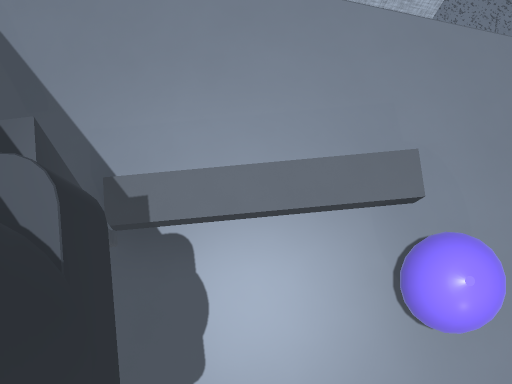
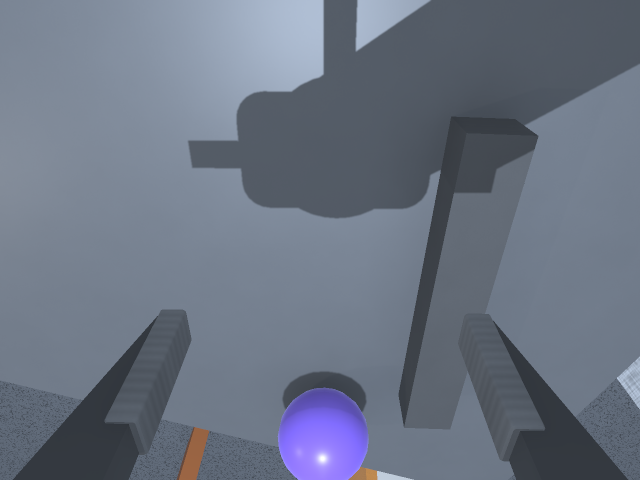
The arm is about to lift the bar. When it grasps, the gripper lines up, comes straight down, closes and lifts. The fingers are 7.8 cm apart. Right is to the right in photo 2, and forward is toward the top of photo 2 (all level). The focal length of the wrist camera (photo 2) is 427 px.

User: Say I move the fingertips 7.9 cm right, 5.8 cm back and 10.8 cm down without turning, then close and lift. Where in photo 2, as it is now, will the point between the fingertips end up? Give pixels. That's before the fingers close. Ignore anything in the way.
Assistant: (464, 274)

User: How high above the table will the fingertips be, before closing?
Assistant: 2.6 cm

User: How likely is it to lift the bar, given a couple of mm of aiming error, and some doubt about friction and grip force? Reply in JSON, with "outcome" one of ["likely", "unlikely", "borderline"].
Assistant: {"outcome": "likely"}

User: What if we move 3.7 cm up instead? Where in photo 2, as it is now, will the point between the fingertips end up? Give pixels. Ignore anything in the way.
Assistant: (323, 447)

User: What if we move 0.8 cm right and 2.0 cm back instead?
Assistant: (350, 375)

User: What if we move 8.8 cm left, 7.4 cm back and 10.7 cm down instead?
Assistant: (177, 295)

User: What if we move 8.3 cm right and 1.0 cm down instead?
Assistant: (598, 308)

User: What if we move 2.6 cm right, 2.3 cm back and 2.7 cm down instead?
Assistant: (395, 323)

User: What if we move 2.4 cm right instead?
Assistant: (409, 328)
